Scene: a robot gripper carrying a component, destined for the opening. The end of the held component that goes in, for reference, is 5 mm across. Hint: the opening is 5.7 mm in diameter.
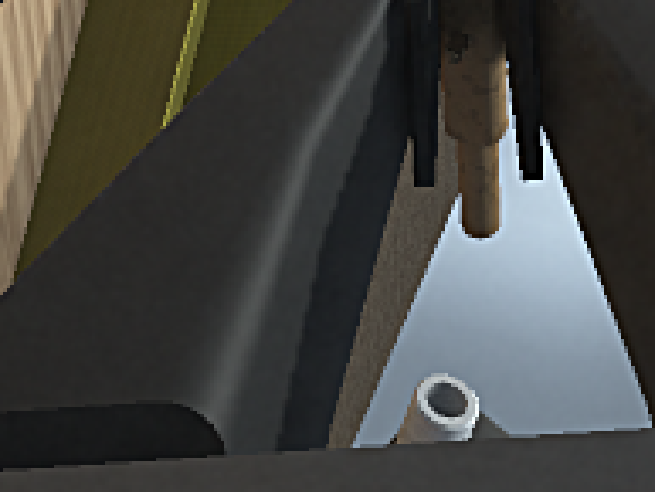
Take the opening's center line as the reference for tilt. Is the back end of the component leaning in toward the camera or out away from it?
toward

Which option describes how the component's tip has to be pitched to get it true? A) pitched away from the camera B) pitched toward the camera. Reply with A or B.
B

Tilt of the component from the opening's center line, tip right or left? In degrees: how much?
Right, 17°
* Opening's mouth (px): [447, 400]
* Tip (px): [480, 224]
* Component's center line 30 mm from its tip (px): [471, 24]
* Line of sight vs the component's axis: 46°
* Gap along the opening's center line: 28.7 mm
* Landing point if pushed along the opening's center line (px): [419, 391]
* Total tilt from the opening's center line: 18°
